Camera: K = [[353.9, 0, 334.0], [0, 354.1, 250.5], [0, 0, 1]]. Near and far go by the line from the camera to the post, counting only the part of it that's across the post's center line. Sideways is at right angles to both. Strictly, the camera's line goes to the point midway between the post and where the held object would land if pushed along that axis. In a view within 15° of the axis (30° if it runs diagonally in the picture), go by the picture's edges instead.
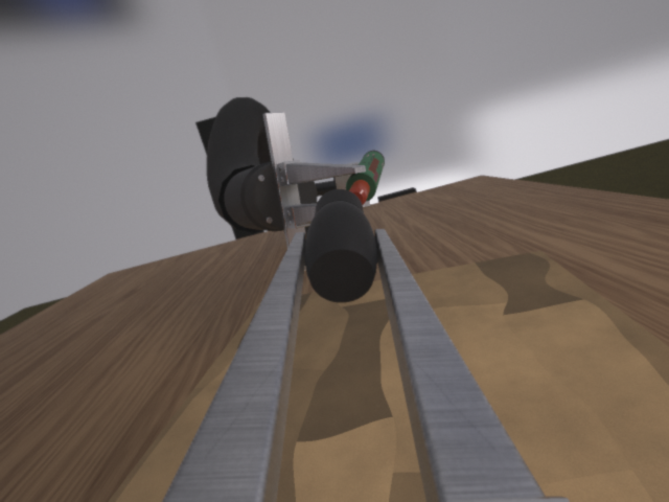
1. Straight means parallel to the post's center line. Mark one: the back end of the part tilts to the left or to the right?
right
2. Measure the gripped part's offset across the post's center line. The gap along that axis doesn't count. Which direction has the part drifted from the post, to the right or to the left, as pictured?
It has drifted to the left.
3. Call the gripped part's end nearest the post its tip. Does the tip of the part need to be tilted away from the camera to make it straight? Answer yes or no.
yes
